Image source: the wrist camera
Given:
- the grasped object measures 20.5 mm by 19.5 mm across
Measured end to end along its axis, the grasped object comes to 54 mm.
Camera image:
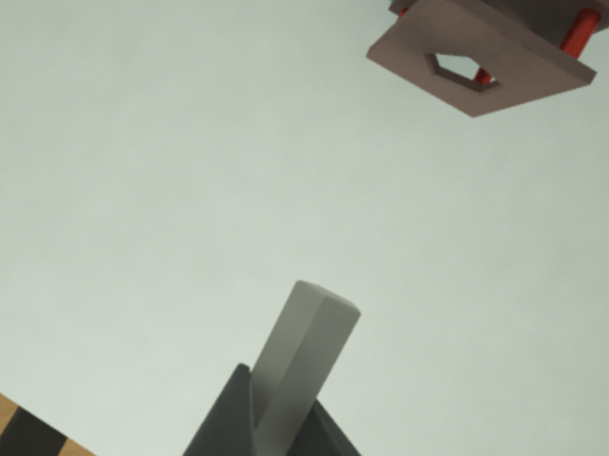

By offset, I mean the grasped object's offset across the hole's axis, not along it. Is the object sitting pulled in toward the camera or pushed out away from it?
Pulled in toward the camera, 5.0 mm.
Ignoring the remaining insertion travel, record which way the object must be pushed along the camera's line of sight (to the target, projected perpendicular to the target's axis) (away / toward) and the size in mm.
Away, 5.0 mm
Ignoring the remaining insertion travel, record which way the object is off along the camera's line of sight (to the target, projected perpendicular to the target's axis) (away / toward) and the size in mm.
Toward, 5.0 mm
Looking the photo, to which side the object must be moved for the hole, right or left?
Right
